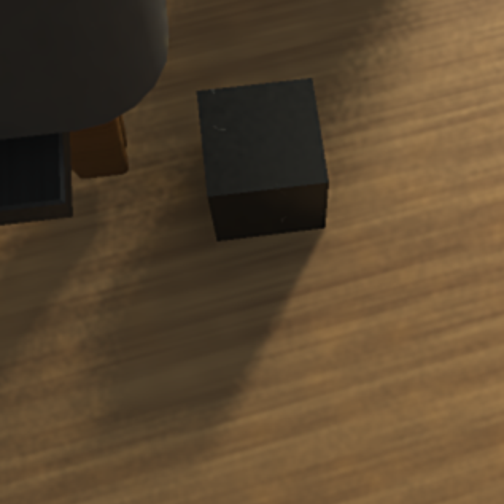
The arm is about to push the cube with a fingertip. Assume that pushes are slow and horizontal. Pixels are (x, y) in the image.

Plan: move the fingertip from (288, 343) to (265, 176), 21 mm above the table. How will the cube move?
It slides along with almost no turn.

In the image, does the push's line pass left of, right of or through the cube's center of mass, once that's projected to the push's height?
Through it

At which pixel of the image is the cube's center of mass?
(263, 162)
